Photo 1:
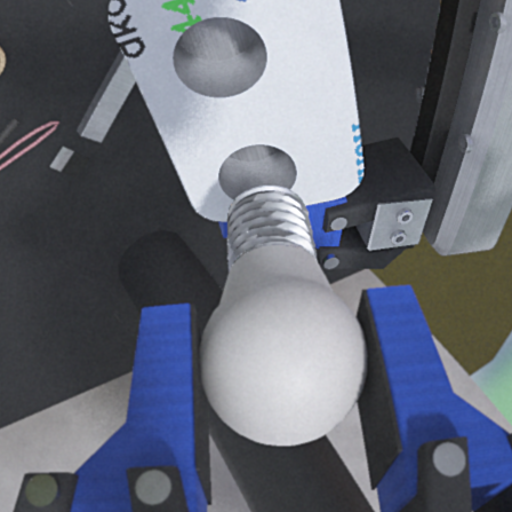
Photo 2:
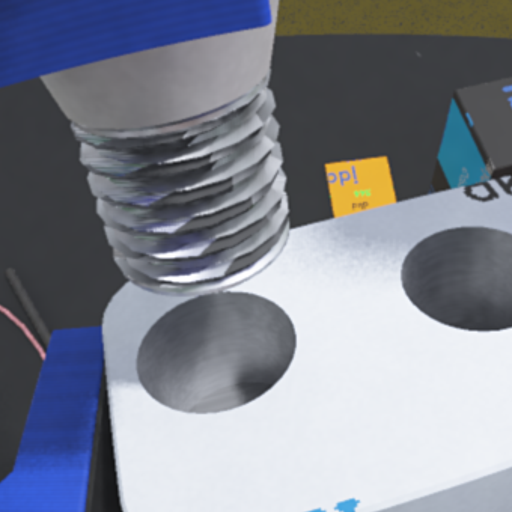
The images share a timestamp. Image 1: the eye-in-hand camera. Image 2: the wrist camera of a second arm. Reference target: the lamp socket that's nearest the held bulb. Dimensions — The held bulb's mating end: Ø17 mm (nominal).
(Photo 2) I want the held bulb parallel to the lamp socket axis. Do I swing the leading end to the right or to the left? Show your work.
Leading end at [203, 241]
10 mm back along its center line: [181, 150]
If it were straight, that would be at [178, 152]
The difference has a component of 3.5 px to the right
At about 11.77 px/mm, that's 3.5 / 11.77 = 0.3 mm
Its rear end leans asin(0.3 / 10) = 2° that way, so its leading end points to the left
Final answer: right
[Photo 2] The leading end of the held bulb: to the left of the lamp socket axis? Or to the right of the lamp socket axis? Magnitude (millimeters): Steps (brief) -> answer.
Leading end at [203, 241], lamp socket at [215, 347]
Gap along the axis ≈ 15.0 mm
Pushed straight in, it lands at [233, 348]
Its miss has a component of 17.8 px to the right
Scale that way ≈ 9.19 px/mm
Offset = 17.8 / 9.19 = 1.9 mm
Final answer: right, 1.9 mm
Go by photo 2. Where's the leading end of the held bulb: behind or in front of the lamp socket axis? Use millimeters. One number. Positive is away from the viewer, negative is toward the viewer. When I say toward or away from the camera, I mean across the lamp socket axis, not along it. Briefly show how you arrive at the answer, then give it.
Photo 2: leading end at [203, 241], lamp socket at [215, 347]
Photo 1: leading end at [267, 214], lamp socket at [257, 176]
Let g be the gap along the axis, d the offset away from photo 2's camera, and s the offset to the right in photo 2
s ≈ 1.9 mm
In photo 2 it looks 9.8 mm out along the axis: 0.7 g + 0.72 d - 0.01 s = 9.8
In photo 1 it looks 0.6 mm across the axis (right is positive): -0.99 d - 0.12 s = 0.6
Solving: g = 14.9 mm, d = -0.8 mm
Final answer: -0.8
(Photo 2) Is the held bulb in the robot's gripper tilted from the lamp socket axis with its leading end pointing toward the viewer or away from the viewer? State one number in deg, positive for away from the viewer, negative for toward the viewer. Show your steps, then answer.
If it were straight, the held bulb would be seen about 53° from end-on
It's seen about 54° from end-on
Its rear end leans 54 - 53 = 1° away from the viewer, so its leading end points toward the viewer
Final answer: -1
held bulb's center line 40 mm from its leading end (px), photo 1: [285, 387]
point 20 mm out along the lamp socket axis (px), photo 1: [267, 239]
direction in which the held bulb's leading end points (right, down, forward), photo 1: [0.03, -0.83, 0.56]
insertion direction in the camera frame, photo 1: [0.00, -0.84, 0.54]
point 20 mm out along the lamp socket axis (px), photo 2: [169, 200]
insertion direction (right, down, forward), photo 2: [0.15, 0.65, 0.74]
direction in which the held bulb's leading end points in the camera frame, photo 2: [0.13, 0.67, 0.73]
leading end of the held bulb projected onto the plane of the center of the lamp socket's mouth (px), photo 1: [259, 168]
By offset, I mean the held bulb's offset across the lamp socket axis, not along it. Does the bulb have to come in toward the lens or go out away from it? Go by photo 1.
out
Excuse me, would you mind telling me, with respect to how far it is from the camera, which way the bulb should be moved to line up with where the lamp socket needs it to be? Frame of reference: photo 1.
Farther from the camera
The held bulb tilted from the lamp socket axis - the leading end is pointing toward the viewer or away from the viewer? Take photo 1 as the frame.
away
